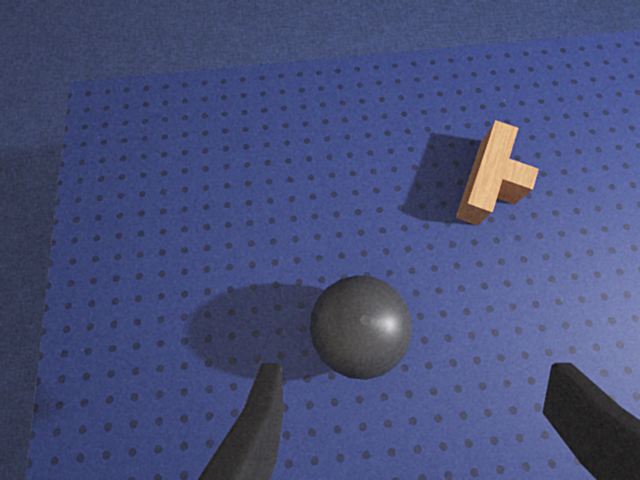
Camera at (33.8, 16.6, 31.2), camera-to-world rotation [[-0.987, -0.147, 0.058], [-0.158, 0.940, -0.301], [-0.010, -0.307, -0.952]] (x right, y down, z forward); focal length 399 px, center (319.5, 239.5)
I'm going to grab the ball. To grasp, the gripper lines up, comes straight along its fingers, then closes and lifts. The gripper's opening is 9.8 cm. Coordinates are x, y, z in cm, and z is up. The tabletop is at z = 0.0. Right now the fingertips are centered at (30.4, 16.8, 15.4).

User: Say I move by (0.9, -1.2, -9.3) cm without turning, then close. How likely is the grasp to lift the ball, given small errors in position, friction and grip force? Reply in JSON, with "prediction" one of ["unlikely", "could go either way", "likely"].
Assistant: {"prediction": "unlikely"}

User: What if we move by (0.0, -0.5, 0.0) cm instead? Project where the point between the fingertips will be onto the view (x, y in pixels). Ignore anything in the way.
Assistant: (415, 376)

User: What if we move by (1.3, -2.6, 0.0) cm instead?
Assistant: (386, 315)

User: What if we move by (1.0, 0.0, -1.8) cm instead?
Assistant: (381, 383)

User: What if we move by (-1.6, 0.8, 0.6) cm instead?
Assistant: (462, 421)
